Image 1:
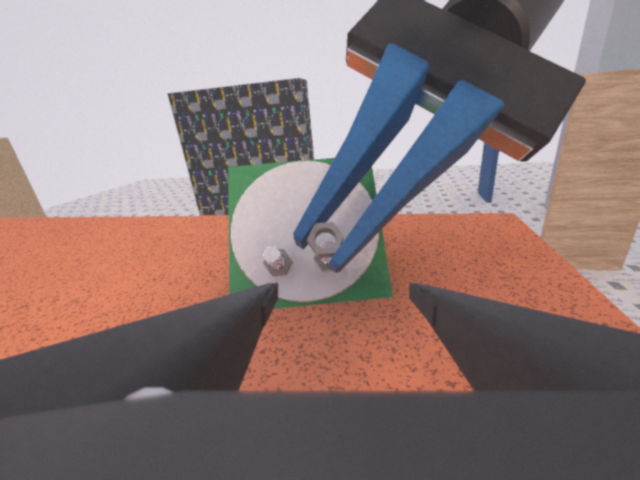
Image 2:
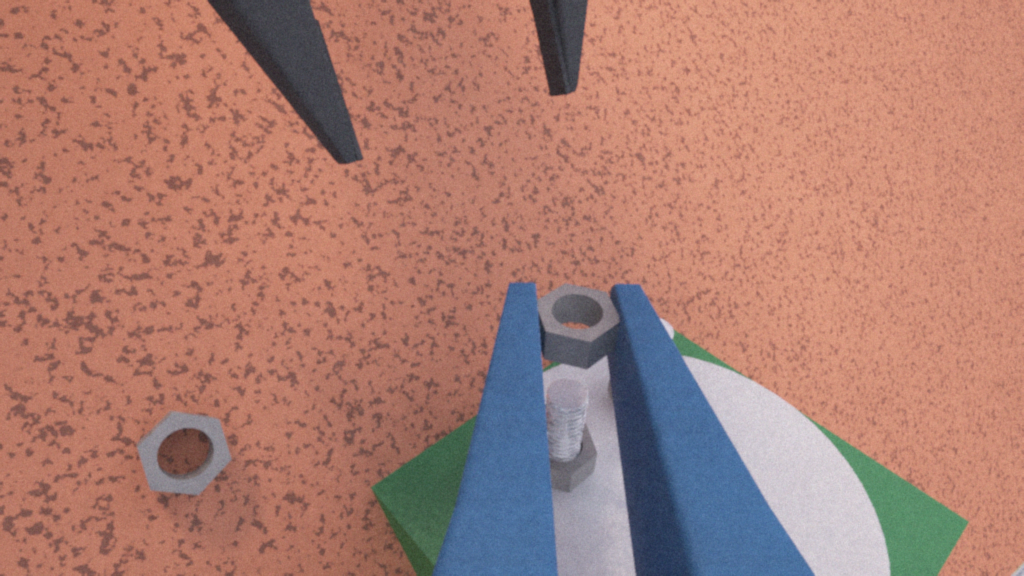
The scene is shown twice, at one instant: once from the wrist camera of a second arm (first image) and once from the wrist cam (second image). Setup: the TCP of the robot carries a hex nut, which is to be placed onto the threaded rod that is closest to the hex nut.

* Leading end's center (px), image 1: [325, 242]
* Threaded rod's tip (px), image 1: [327, 248]
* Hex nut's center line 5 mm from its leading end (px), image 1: [325, 239]
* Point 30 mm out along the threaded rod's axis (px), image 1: [327, 232]
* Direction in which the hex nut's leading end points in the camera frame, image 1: [0.01, 0.28, 0.96]
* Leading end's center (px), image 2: [574, 339]
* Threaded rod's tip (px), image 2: [567, 393]
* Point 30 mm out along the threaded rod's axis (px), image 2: [579, 296]
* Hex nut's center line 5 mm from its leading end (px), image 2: [576, 323]
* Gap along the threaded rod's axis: 16 mm
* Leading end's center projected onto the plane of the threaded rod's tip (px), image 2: [568, 388]
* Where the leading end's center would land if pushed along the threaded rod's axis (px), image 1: [325, 250]
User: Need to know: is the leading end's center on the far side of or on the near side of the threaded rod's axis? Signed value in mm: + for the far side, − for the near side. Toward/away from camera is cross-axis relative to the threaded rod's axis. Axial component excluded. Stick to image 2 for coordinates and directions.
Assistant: 2
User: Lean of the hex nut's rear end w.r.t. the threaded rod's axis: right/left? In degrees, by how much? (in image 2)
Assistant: 0°
